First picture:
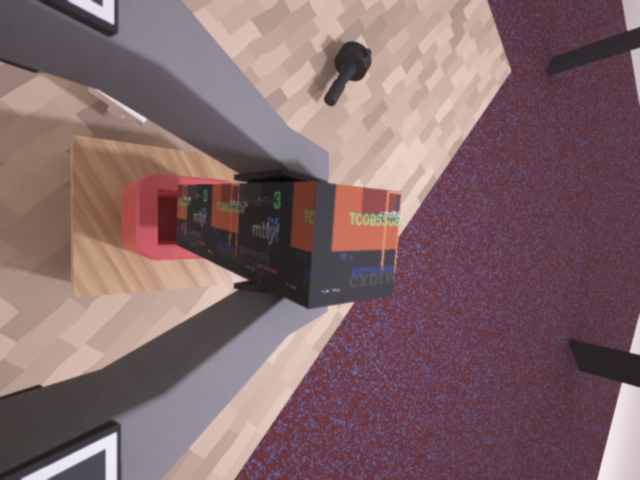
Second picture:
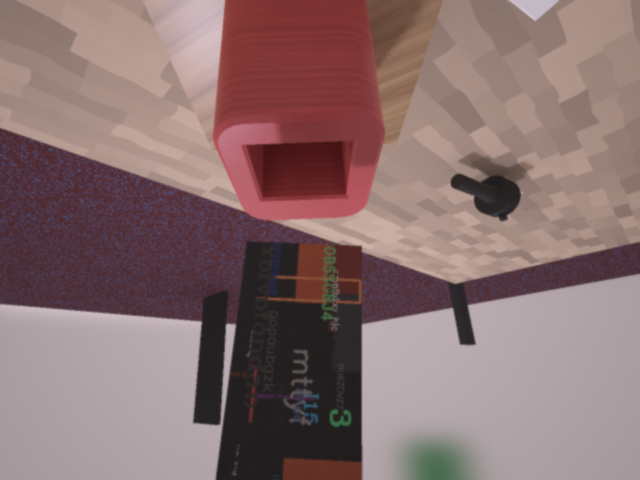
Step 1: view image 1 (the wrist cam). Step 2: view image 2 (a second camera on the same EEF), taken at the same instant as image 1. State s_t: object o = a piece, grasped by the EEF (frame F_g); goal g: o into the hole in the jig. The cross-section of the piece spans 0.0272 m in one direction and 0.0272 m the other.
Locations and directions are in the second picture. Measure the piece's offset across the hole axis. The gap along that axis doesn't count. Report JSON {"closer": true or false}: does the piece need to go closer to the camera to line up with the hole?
{"closer": true}
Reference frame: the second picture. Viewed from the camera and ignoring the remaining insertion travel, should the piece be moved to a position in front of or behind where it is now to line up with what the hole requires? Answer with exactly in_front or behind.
in_front
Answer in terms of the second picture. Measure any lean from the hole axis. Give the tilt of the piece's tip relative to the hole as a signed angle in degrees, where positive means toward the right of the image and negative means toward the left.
+5°
